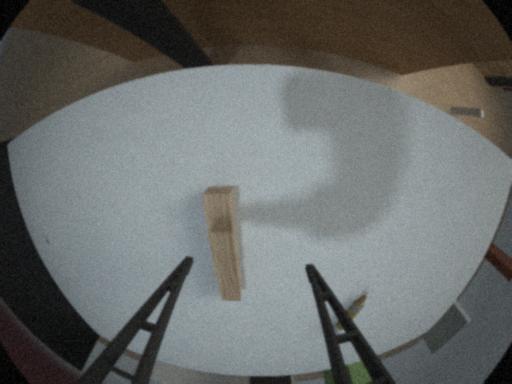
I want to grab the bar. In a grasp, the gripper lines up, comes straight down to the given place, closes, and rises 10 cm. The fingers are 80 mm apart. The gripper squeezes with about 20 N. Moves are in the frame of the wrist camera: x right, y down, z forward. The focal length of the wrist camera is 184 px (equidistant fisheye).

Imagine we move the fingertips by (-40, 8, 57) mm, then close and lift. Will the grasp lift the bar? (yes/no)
yes
